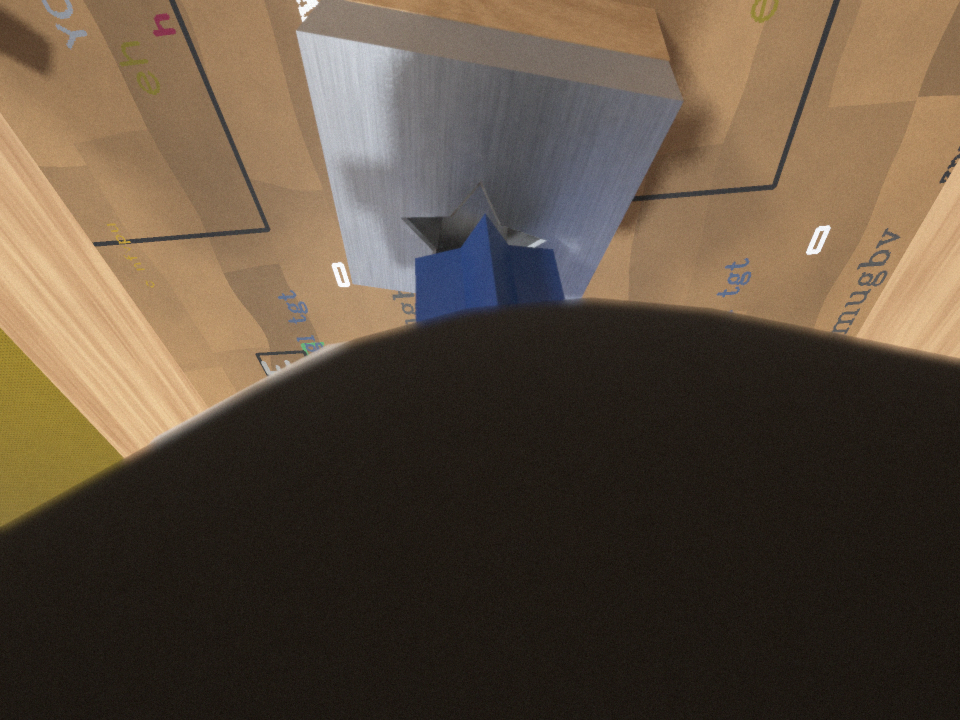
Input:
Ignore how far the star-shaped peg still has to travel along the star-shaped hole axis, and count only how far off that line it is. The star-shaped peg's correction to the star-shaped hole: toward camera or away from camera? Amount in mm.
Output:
Away from camera, 0.9 mm.
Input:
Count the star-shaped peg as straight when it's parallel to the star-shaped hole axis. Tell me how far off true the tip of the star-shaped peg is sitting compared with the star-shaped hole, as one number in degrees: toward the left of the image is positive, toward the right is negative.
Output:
10°
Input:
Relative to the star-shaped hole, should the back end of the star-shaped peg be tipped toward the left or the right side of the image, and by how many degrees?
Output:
Toward the left side, 10 degrees
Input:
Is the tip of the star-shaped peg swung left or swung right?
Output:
It's swung left.
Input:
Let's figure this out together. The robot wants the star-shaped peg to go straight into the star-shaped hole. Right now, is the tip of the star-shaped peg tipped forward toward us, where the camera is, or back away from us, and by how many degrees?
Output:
Forward toward us, 2 degrees.
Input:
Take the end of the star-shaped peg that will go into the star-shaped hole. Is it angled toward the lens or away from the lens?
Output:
Toward the lens
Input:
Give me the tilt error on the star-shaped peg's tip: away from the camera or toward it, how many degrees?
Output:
Toward the camera, 2°
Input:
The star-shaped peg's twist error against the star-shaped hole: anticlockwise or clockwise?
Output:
The twist error is anticlockwise.
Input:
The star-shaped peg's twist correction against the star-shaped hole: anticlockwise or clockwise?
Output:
The twist correction is clockwise.
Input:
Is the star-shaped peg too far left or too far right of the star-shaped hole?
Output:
right
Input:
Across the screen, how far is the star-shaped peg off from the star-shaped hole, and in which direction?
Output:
4.8 mm to the right
